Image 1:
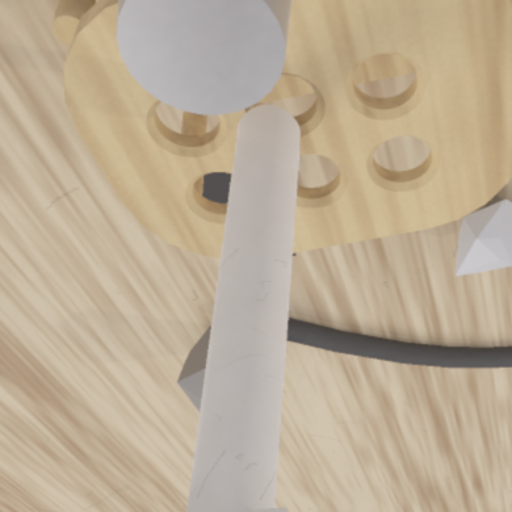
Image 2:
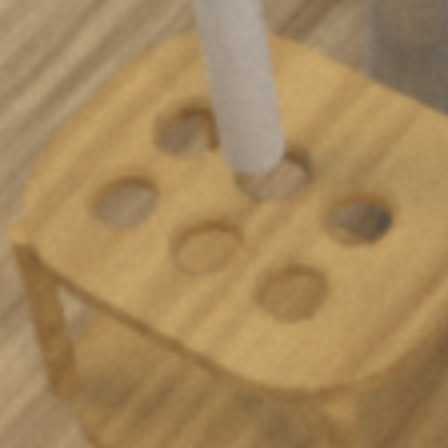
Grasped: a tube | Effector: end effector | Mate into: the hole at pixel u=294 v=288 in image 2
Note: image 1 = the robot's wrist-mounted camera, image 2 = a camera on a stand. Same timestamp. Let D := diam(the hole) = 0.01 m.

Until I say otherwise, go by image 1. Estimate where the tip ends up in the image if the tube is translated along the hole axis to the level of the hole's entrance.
(270, 114)

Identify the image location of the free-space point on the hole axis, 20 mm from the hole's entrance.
(413, 255)

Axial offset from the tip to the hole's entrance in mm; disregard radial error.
3.1 mm

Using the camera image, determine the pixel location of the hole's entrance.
(403, 164)

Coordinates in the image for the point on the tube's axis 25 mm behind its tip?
(257, 249)

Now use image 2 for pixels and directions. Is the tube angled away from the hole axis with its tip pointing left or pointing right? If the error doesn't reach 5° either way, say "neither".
neither

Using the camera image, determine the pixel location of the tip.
(254, 153)

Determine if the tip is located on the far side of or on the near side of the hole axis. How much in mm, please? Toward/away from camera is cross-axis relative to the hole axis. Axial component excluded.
23.4 mm to the far side

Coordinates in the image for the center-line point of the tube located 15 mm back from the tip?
(242, 83)

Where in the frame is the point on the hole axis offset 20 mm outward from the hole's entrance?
(281, 201)

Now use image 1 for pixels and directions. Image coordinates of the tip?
(269, 128)

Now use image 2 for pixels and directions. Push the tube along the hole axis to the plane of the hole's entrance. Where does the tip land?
(256, 166)

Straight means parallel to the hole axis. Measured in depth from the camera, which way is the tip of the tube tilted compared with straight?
Toward the camera

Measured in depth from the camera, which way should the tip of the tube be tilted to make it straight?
Away from the camera

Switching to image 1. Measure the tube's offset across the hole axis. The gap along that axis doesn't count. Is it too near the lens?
Yes

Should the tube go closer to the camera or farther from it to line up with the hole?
Farther
